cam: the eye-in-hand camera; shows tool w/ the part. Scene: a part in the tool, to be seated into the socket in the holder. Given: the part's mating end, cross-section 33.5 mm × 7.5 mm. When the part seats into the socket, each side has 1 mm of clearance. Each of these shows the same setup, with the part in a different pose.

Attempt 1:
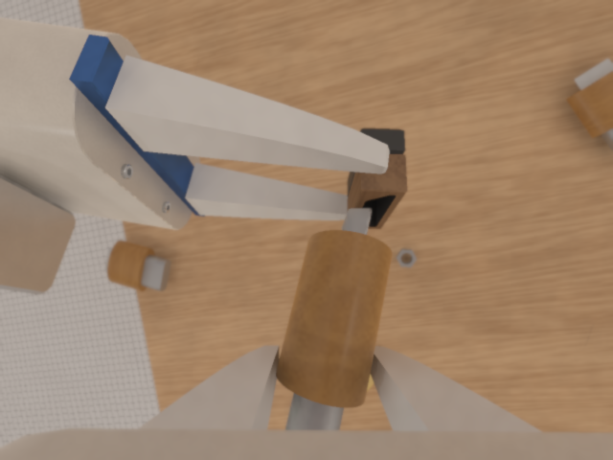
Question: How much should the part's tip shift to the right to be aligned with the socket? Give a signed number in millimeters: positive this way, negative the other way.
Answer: 6.6
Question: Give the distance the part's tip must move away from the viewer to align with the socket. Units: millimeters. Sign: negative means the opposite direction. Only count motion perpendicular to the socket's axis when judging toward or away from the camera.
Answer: 1.1
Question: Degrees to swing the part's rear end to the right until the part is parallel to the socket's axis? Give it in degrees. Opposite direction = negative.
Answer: 12
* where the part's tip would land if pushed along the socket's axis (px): (354, 212)

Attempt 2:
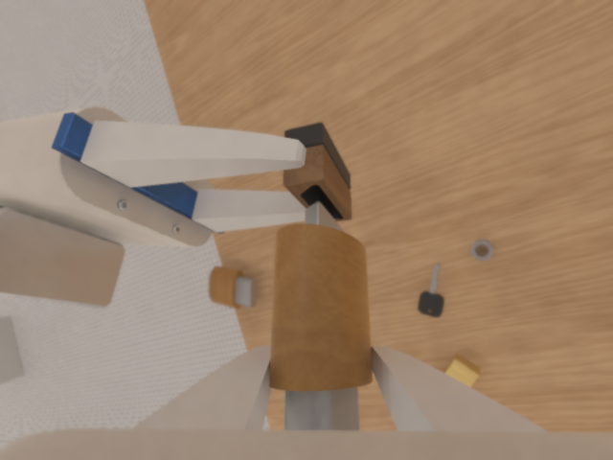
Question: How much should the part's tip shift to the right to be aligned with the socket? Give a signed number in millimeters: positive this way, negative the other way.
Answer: -0.8
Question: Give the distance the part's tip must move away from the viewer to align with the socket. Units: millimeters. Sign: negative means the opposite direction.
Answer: -0.2
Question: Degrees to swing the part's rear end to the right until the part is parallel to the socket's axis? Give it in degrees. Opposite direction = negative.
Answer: 0
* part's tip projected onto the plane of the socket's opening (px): (323, 205)

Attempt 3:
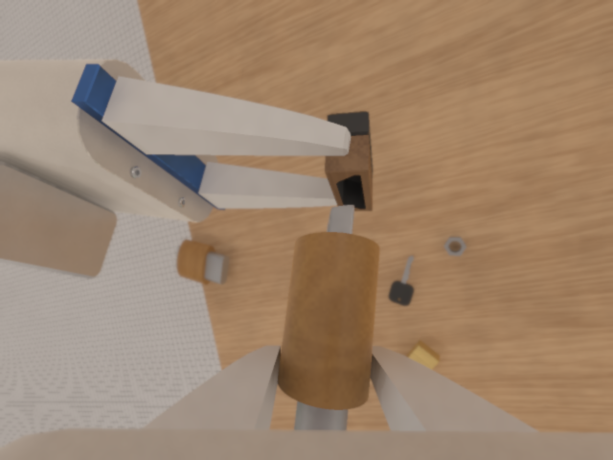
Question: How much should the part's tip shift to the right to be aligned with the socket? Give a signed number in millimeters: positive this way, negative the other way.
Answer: 4.5
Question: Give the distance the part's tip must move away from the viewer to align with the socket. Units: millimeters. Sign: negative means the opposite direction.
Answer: 5.1
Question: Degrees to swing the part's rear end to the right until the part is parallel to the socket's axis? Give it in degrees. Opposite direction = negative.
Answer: 4
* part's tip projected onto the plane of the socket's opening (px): (340, 189)

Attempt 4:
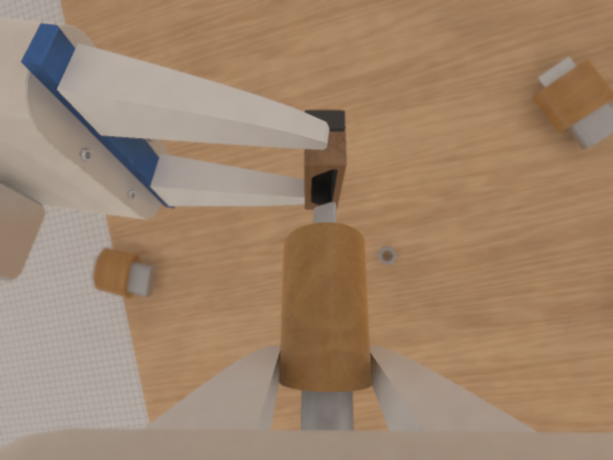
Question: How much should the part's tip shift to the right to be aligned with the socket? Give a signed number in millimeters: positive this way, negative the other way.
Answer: 0.0
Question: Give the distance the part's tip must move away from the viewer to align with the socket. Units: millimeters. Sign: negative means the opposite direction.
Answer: 0.0
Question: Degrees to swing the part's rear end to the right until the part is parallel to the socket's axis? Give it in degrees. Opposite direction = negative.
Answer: 0
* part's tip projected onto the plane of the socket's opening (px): (322, 190)

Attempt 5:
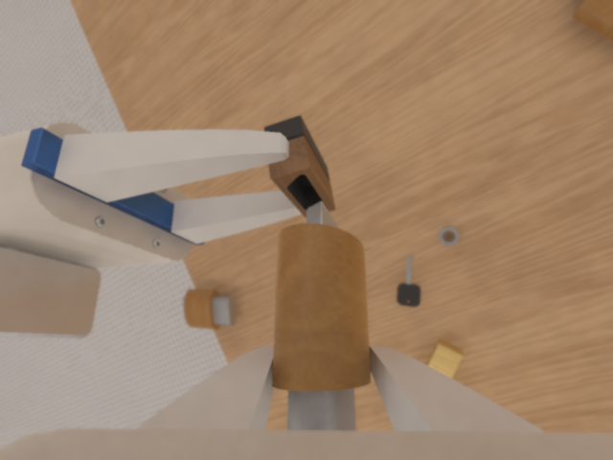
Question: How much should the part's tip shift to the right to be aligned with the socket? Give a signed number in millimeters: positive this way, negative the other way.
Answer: -4.9
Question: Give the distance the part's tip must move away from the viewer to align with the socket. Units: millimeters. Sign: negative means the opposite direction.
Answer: 0.9
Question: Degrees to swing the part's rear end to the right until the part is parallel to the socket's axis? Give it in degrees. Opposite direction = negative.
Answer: 9
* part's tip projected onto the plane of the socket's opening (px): (318, 193)

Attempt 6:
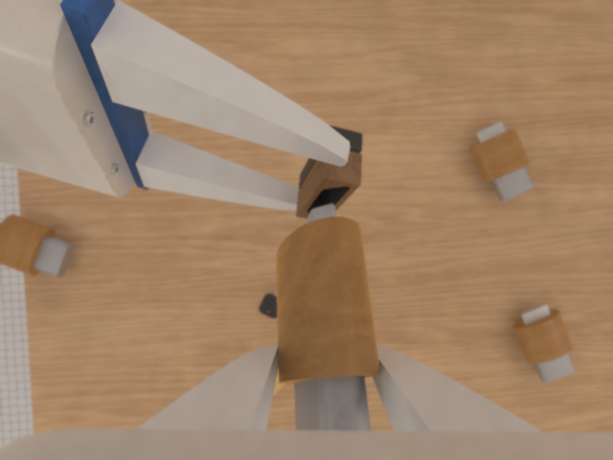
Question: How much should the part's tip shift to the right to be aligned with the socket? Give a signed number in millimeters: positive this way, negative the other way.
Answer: 3.8
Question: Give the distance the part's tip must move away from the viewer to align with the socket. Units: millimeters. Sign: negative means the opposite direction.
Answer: 1.2
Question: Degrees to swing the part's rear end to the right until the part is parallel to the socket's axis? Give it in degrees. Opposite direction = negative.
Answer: -8
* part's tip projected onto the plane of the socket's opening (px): (315, 201)

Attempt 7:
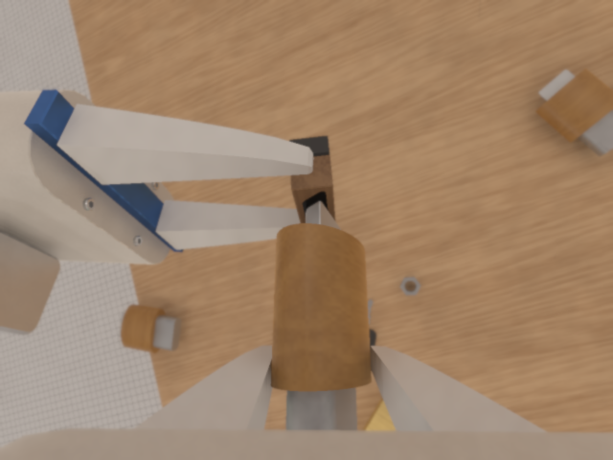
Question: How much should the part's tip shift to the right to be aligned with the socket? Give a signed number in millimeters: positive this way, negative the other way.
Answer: -2.5
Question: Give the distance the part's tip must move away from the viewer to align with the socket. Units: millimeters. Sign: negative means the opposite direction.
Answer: 3.2
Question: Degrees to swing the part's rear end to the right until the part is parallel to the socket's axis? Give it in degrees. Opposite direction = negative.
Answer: 4
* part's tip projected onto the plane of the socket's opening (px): (322, 211)

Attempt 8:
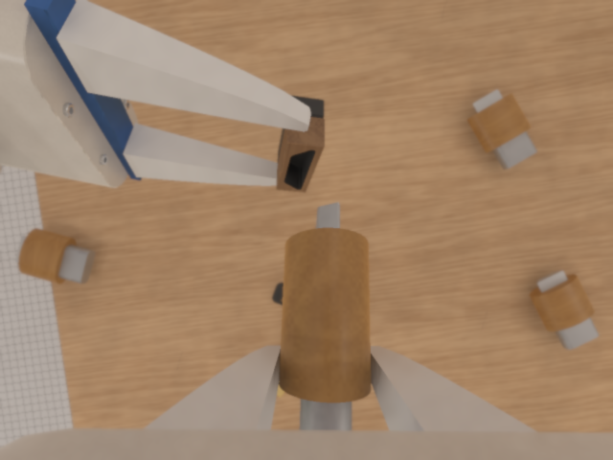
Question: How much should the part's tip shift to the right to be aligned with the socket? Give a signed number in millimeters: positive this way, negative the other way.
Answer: -11.9
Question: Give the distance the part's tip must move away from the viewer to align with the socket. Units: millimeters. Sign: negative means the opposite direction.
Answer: 12.8
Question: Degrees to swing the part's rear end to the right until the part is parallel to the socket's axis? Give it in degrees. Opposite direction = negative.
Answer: 1
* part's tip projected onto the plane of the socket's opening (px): (325, 155)
